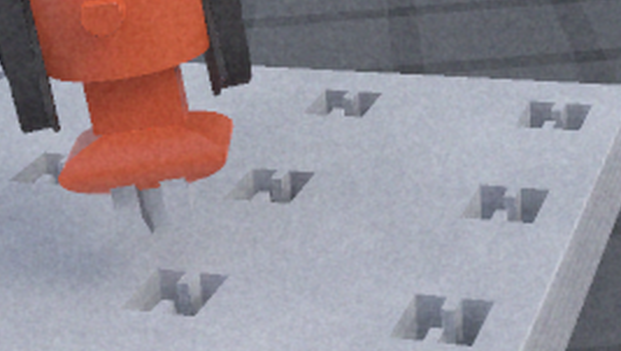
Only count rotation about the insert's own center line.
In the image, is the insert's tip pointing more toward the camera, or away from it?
away

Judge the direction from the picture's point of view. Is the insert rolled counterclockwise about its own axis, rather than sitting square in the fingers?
no

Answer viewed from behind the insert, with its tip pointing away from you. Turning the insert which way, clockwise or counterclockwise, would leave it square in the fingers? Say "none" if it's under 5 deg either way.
counterclockwise
